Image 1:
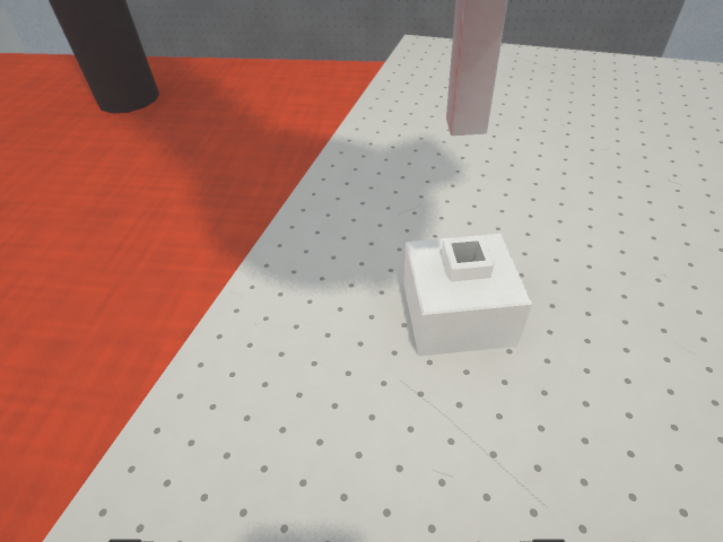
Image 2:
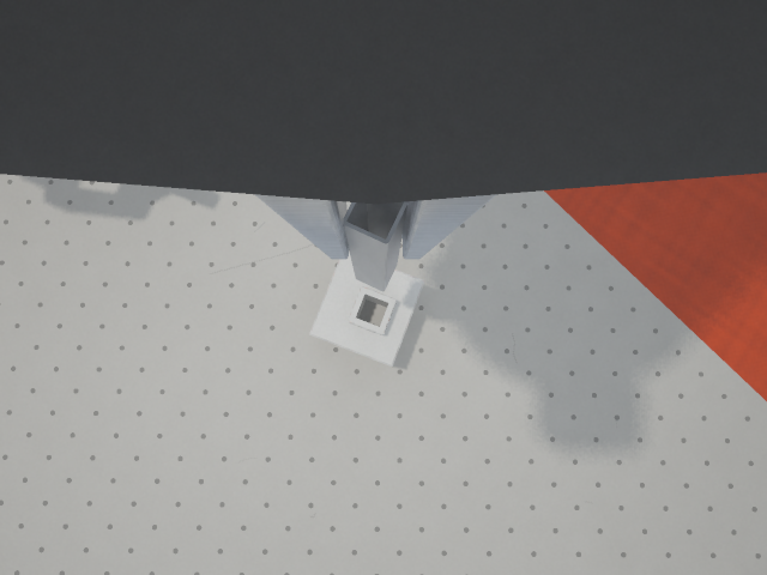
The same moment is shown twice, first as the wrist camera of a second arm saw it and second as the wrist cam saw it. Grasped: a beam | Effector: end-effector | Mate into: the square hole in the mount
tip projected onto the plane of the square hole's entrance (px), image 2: (376, 292)
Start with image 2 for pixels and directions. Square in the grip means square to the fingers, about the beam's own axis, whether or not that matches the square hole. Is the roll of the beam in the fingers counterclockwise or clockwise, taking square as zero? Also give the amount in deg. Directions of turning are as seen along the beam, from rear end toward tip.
clockwise, 25 degrees
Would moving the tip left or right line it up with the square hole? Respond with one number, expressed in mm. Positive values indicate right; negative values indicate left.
-2
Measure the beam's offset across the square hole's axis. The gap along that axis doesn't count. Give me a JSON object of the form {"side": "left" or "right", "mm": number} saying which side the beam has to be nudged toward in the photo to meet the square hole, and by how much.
{"side": "left", "mm": 2}
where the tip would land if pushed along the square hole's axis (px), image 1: (448, 255)
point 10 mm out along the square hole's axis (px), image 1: (471, 231)
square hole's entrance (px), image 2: (372, 310)
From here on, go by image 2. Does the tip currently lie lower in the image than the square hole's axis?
no
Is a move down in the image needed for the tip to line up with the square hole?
yes
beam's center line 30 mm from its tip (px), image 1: (479, 9)
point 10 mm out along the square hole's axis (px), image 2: (372, 307)
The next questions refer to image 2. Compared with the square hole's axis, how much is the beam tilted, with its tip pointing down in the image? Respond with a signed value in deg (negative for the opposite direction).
1
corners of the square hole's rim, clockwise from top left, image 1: (450, 243), (478, 240), (485, 260), (457, 263)
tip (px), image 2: (376, 270)
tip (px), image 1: (466, 125)
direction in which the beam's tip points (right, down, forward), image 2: [0.00, 0.15, 0.99]
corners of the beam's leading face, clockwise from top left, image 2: (368, 249), (397, 263), (384, 292), (354, 278)
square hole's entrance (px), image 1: (468, 251)
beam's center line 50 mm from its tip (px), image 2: (375, 227)
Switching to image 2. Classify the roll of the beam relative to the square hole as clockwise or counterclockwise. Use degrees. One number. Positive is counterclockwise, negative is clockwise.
-4
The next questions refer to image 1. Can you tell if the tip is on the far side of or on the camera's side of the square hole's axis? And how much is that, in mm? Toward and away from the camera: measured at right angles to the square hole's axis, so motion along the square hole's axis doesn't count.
camera's side, 4 mm
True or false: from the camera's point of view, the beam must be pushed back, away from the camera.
True
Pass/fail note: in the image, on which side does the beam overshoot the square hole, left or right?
Left
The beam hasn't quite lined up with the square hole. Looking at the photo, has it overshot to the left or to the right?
It has overshot to the left.
